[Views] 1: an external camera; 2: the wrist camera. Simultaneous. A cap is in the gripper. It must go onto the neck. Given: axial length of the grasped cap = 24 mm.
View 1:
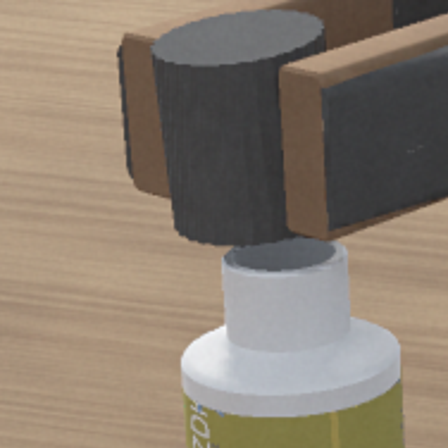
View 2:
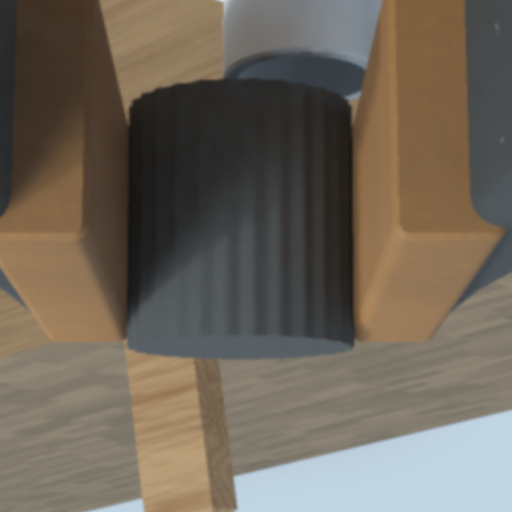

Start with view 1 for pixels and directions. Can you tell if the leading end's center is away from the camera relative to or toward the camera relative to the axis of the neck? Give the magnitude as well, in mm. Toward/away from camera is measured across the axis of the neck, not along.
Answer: Away, 5.8 mm
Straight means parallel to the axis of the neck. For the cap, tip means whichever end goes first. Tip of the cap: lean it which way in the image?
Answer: Left
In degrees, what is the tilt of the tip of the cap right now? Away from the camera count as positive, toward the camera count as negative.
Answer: +2.6°
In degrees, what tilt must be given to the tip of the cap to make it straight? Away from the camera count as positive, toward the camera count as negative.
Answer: -2.6°
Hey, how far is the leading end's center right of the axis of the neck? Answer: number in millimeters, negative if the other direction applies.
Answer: -3.1
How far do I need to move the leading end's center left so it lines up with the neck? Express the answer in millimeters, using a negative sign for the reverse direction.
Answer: -3.1
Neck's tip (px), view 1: (284, 254)
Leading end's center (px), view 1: (258, 214)
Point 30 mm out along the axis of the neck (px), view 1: (270, 23)
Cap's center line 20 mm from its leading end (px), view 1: (240, 66)
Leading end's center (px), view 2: (240, 109)
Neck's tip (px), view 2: (303, 80)
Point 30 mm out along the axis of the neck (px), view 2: (306, 374)
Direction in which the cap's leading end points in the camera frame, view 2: [0.00, -0.99, 0.12]
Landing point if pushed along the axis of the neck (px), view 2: (240, 75)
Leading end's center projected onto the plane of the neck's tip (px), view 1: (259, 241)
